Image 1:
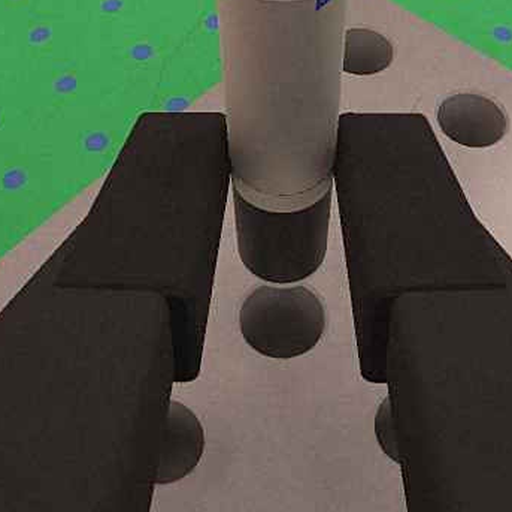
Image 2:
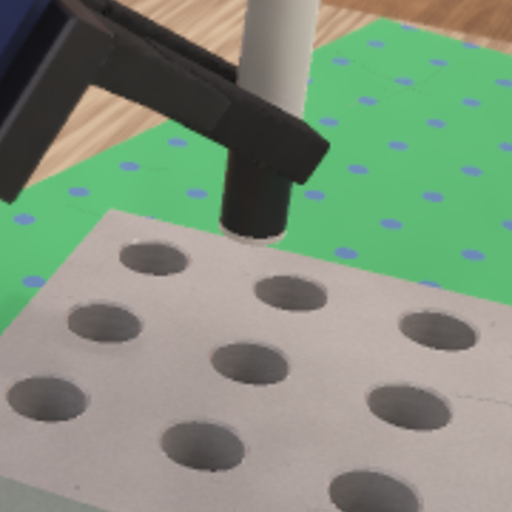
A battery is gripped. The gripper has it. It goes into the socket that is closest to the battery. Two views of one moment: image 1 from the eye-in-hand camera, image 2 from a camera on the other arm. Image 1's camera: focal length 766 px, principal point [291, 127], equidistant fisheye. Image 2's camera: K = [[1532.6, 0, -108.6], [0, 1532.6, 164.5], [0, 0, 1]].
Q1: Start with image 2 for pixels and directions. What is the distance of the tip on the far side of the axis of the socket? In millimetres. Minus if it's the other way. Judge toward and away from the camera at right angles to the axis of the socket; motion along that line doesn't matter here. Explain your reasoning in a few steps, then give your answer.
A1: Image 2: tip at [251, 231], socket at [250, 361]
Image 1: tip at [282, 250], socket at [282, 317]
Let g be the gap along the axis, d the offset away from image 2's camera, and s the offset to the right in image 2
s ≈ -2.6 mm
In image 2 it looks 20.5 mm out along the axis: 0.84 g + 0.54 d = 20.5
In image 1 it looks 0.1 mm across the axis (right is positive): -0.87 d + 0.5 s = 0.1
Solving: g = 25.4 mm, d = -1.6 mm
Final answer: -1.6
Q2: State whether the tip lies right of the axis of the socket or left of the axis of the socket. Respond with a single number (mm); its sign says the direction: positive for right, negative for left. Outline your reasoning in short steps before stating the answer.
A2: Tip at [251, 231], socket at [250, 361]
Gap along the axis ≈ 25.3 mm
Pushed straight in, it lands at [233, 363]
Its miss has a component of 16.1 px left
Scale that way ≈ 6.14 px/mm
Offset = 16.1 / 6.14 = 2.6 mm
Final answer: -2.6
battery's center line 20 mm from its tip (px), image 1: [282, 147]
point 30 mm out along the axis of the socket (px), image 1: [281, 207]
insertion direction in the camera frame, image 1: [-0.01, 0.63, 0.77]
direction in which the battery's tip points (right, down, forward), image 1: [-0.01, 0.63, 0.77]
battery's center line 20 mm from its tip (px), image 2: [267, 117]
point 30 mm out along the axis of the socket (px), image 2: [272, 202]
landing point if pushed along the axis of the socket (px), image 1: [282, 336]
